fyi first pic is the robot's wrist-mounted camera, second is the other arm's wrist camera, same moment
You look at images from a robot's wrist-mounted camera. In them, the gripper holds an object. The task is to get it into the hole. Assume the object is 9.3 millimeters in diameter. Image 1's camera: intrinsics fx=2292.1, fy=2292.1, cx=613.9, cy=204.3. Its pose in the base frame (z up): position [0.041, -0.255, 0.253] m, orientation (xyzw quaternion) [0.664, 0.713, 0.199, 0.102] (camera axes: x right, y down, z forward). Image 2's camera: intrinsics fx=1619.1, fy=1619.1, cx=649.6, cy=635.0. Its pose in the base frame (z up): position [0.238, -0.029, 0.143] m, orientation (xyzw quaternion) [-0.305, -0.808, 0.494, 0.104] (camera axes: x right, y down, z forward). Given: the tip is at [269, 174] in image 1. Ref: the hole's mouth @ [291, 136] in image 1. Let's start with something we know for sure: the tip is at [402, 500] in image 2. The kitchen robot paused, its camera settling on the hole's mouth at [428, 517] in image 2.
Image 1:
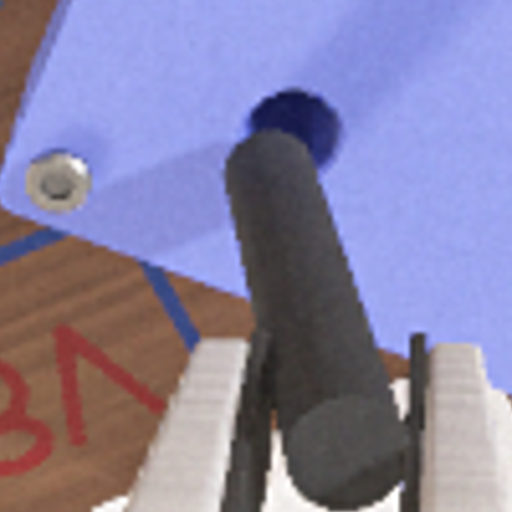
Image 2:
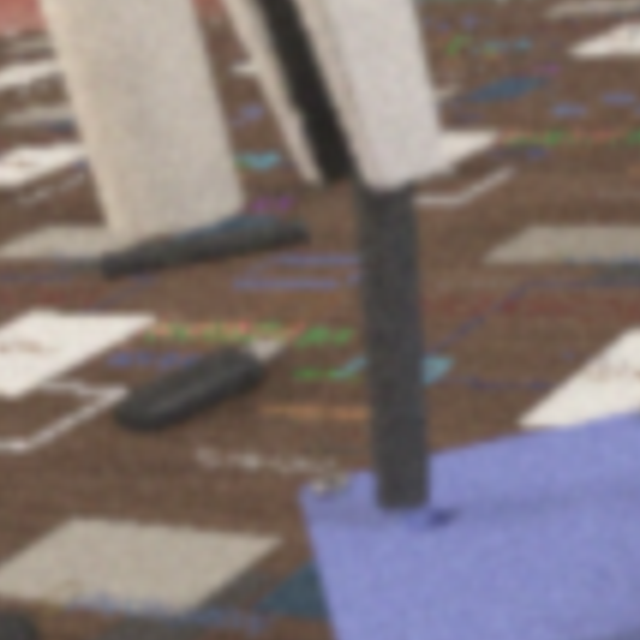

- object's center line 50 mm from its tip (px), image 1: [319, 352]
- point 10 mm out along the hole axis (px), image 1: [291, 175]
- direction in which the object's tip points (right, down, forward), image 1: [-0.22, -0.30, 0.93]
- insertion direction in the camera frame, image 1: [-0.12, -0.42, 0.90]
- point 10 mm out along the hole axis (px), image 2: [416, 461]
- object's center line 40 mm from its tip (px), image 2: [388, 260]
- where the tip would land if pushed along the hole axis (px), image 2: [407, 519]
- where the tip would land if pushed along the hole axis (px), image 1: [270, 160]
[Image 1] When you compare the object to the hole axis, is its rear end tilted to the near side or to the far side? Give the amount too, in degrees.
near side, 7°
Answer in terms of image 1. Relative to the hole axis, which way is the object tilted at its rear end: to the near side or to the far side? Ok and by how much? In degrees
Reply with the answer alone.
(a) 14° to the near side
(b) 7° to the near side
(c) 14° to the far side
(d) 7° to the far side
b
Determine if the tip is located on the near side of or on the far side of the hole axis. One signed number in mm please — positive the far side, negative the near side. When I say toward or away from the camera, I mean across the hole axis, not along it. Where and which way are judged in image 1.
2.8
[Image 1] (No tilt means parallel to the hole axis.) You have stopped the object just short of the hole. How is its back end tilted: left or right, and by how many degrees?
Right, 5°
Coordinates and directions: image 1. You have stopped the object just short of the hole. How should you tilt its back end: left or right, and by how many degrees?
Left, 5°
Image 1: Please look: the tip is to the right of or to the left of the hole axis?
left
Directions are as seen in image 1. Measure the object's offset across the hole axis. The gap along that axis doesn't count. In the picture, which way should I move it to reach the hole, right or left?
right
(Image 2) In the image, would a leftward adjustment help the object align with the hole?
No
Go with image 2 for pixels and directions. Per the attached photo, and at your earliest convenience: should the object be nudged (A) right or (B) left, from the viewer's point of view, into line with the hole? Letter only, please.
A
